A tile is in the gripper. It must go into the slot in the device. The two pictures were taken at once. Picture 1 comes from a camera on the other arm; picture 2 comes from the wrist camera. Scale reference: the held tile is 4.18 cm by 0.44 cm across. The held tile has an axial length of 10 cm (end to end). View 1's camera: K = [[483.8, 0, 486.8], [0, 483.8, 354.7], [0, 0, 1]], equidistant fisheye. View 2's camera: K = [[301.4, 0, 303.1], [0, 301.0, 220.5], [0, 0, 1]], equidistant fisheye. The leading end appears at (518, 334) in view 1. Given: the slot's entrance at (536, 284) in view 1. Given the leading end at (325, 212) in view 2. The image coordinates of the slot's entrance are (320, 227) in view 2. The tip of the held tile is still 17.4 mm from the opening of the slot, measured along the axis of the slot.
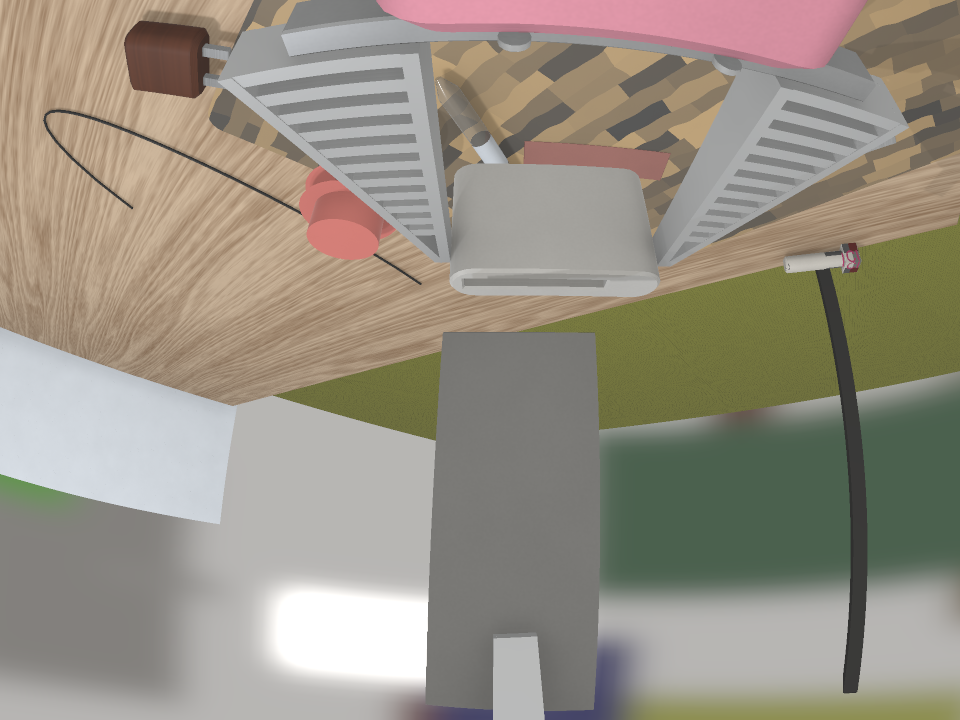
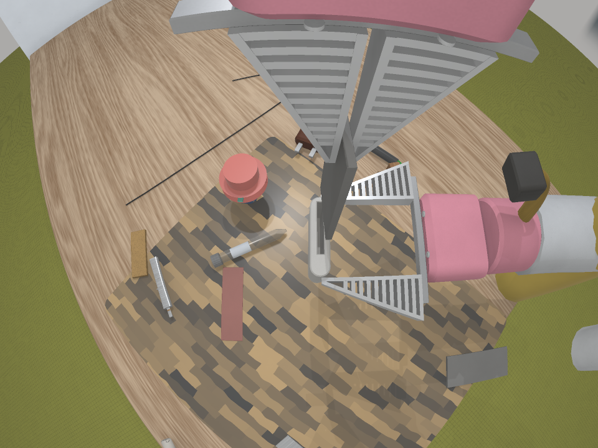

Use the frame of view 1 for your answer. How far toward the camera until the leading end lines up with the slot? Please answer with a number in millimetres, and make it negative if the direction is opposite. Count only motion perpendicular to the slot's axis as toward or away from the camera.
-3.1

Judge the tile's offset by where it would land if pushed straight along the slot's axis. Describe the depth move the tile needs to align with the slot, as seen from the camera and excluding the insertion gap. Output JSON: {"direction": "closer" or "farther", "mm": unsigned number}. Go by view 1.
{"direction": "farther", "mm": 3.1}

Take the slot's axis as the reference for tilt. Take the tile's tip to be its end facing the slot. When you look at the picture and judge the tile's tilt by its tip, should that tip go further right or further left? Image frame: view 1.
The tip should go further left.

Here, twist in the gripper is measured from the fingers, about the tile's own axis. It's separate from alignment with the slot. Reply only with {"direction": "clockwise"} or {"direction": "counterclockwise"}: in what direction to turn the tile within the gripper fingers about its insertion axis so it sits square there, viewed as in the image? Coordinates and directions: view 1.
{"direction": "clockwise"}

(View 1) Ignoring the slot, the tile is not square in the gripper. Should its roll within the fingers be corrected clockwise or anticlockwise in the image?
Clockwise

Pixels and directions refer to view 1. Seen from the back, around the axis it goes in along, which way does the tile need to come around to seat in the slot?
Clockwise

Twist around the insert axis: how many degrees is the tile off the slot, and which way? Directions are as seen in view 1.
4°, counterclockwise

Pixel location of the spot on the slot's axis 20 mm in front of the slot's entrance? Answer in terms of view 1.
(539, 347)

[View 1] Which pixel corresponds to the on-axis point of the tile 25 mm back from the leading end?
(517, 423)

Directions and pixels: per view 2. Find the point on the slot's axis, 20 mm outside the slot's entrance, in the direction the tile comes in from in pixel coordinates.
(322, 218)

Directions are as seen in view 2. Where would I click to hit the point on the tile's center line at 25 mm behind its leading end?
(329, 198)

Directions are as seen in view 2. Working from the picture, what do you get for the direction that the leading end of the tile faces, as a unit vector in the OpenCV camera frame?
[-0.02, 0.35, 0.94]

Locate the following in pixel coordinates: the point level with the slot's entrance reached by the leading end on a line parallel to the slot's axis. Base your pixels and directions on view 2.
(323, 220)

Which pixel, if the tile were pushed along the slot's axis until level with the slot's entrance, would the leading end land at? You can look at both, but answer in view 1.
(517, 279)

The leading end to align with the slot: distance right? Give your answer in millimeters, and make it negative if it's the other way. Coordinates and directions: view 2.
-1.1

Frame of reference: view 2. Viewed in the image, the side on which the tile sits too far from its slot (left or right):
Right

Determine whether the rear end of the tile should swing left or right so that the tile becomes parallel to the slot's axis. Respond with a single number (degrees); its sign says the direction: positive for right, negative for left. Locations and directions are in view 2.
0

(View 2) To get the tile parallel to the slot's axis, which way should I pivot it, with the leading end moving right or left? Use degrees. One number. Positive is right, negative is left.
0
